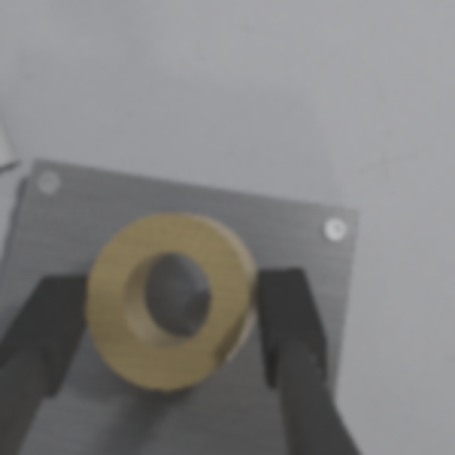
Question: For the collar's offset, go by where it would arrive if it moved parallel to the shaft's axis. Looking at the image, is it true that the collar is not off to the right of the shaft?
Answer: Yes

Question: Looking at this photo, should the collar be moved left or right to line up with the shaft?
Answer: It should be moved right.

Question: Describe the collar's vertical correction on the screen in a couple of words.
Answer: Move it down

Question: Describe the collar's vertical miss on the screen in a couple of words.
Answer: Too far up

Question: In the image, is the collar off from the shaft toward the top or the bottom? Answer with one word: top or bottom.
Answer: top

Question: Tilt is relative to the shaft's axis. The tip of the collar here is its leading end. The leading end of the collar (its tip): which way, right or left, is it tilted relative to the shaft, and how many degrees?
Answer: Right, 7°
